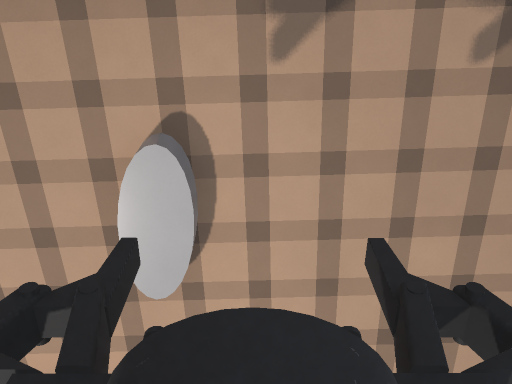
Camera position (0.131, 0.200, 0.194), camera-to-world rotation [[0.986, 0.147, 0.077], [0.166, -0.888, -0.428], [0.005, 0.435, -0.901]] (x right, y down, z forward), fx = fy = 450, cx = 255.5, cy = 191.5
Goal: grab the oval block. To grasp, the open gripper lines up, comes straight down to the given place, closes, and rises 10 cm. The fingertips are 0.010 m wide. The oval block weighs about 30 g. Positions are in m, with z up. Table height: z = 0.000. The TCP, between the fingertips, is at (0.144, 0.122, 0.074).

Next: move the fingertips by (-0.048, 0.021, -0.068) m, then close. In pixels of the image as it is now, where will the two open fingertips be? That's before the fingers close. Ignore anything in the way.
(64, 106) and (234, 106)

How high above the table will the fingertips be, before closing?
0.006 m

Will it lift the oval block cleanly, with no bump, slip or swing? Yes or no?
No

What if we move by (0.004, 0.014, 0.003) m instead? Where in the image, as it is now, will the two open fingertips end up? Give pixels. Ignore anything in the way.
(153, 218) and (394, 218)

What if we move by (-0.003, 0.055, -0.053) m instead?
(171, 46) and (366, 47)
